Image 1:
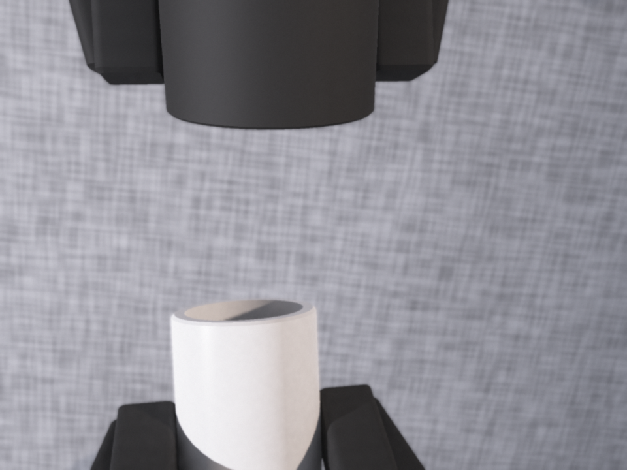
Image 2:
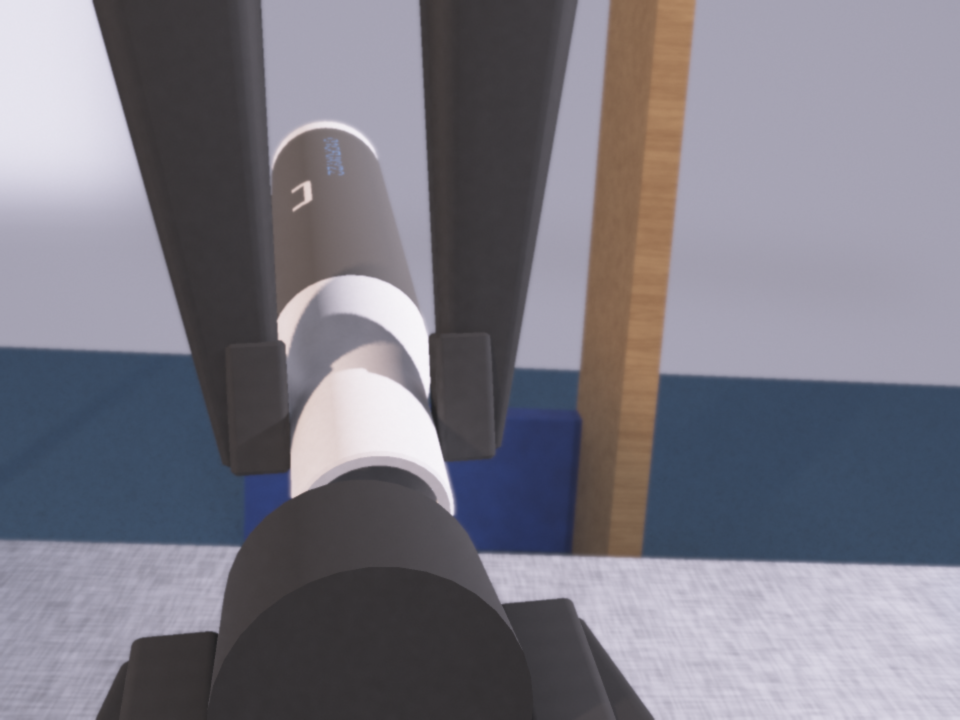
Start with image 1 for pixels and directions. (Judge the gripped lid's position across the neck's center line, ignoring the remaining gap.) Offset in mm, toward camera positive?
9.1 mm

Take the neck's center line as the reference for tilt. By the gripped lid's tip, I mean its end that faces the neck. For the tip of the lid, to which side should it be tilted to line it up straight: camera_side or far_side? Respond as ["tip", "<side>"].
["tip", "camera_side"]

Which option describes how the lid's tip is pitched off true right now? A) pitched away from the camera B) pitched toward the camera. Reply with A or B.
A

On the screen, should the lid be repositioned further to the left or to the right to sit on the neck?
It should be repositioned further to the left.

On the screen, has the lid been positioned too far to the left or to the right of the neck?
It has been positioned too far to the right.
